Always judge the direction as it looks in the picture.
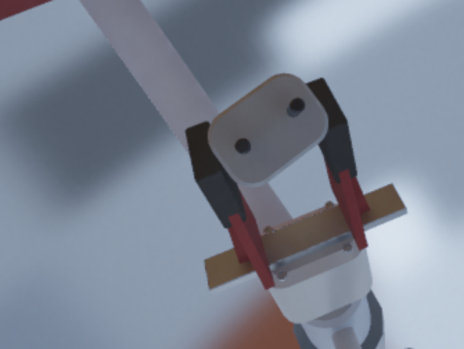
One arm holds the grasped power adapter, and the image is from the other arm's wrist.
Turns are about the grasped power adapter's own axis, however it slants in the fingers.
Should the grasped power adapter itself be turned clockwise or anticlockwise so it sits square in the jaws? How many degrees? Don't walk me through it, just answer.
16 degrees clockwise
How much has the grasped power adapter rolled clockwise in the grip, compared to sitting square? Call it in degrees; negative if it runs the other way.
-16
